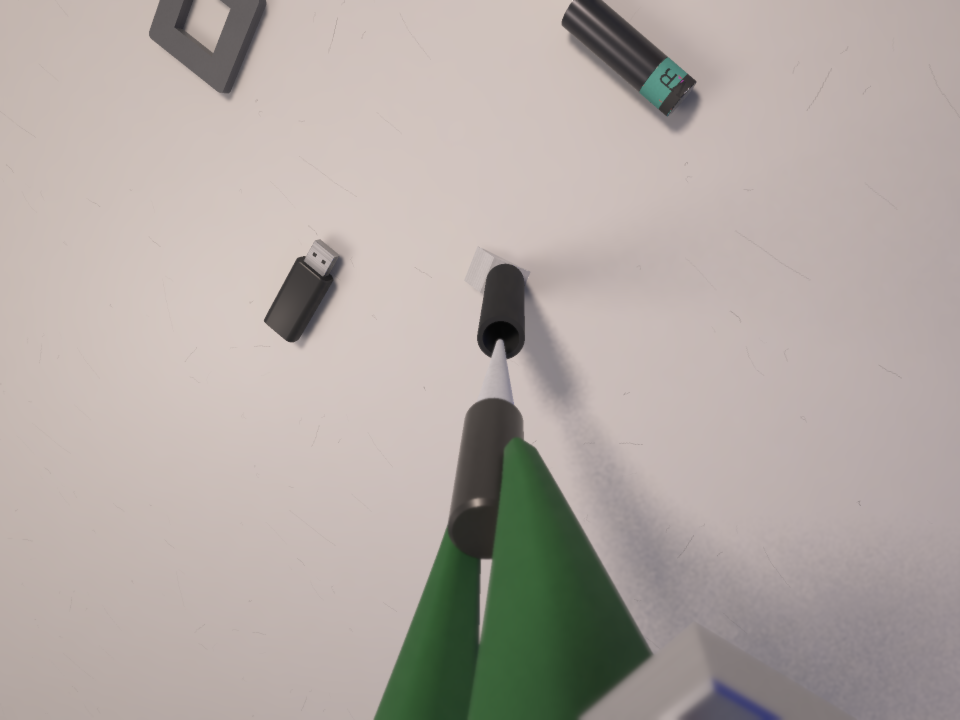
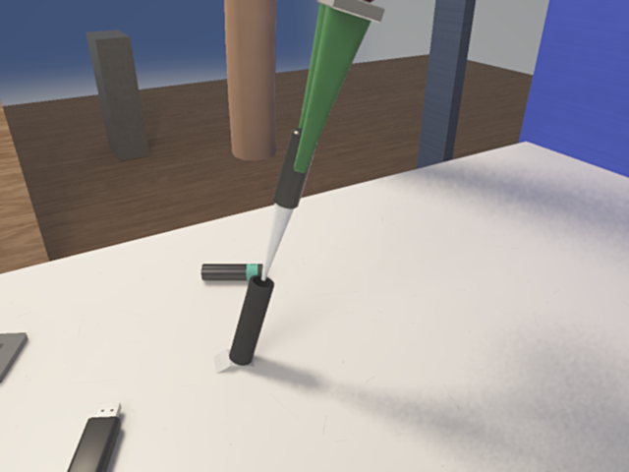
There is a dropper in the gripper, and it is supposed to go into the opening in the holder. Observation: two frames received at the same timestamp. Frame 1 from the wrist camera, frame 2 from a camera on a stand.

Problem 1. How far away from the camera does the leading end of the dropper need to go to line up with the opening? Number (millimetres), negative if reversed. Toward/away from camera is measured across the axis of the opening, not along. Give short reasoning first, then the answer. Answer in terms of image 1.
Image 1: tip at [500, 342], opening at [500, 338]
Image 2: tip at [263, 279], opening at [262, 281]
Let g be the gap along the axis, d the offset away from image 1's camera, and s the offset to the right in image 1
s ≈ -0.2 mm
In image 1 it looks 1.5 mm out along the axis: 0.39 g + 0.92 d = 1.5
In image 2 it looks 1.6 mm out along the axis: 0.86 g - 0.4 d + 0.31 s = 1.6
Solving: g = 2.2 mm, d = 0.7 mm
Answer: -0.7
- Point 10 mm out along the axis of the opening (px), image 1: [500, 350]
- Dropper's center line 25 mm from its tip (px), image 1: [497, 375]
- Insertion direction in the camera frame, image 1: [0.06, -0.42, 0.91]
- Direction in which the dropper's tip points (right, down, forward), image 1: [0.06, -0.42, 0.91]
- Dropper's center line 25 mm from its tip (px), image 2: [273, 244]
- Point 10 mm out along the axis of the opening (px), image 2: [266, 268]
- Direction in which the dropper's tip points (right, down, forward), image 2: [-0.28, 0.87, 0.41]
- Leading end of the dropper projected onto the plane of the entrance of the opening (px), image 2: [262, 282]
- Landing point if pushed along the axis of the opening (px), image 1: [500, 340]
